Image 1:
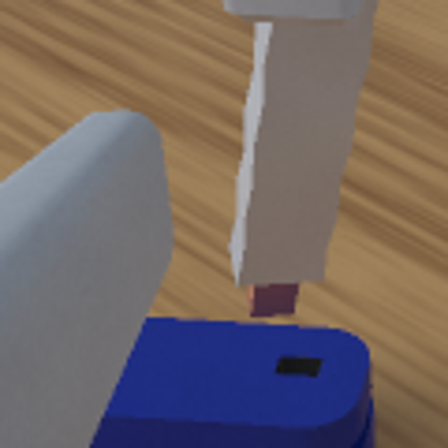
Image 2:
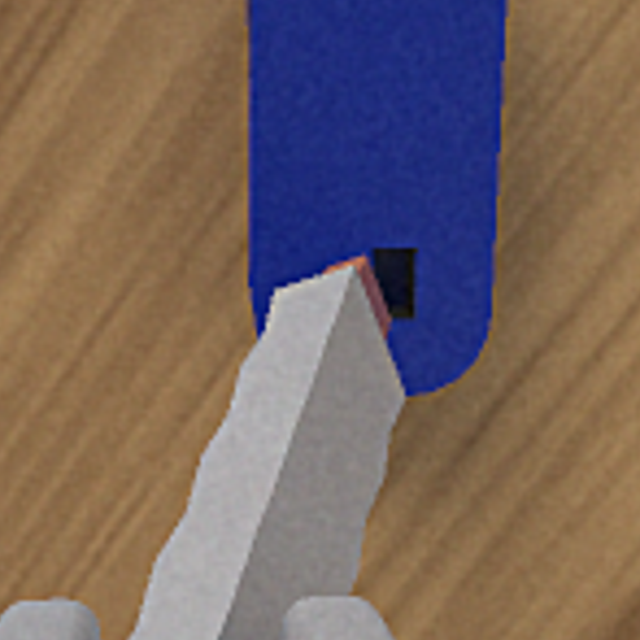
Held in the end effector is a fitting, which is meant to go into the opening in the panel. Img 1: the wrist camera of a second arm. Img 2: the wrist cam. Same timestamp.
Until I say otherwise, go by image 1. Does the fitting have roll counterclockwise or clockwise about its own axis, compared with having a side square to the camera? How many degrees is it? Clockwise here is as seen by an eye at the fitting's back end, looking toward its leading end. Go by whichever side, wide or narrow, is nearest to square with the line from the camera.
Unclear from this view: probably between 8° clockwise and 25° counterclockwise. I'd look again from closer, or from another side.
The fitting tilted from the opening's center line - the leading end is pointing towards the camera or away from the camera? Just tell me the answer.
away
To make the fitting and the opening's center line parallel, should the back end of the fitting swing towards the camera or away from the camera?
away
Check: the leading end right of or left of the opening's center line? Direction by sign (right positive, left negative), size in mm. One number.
-3.4
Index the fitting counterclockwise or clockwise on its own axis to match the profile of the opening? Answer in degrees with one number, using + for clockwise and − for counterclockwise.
22
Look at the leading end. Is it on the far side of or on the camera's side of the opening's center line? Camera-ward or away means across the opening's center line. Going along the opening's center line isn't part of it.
camera's side
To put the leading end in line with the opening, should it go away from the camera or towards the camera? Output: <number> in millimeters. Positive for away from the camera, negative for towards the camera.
4.2
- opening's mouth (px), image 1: (298, 366)
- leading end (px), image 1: (270, 306)
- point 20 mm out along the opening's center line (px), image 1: (287, 273)
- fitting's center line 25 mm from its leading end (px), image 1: (286, 206)
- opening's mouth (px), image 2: (393, 284)
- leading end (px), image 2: (359, 293)
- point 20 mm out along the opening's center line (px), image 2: (414, 319)
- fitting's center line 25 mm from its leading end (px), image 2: (317, 413)
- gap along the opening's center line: 16.9 mm
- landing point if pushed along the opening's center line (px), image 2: (346, 265)
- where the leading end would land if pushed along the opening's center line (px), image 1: (280, 385)
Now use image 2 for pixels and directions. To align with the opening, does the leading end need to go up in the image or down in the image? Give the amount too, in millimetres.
2.0 mm down
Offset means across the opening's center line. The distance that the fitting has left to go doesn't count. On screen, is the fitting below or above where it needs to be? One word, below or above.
above
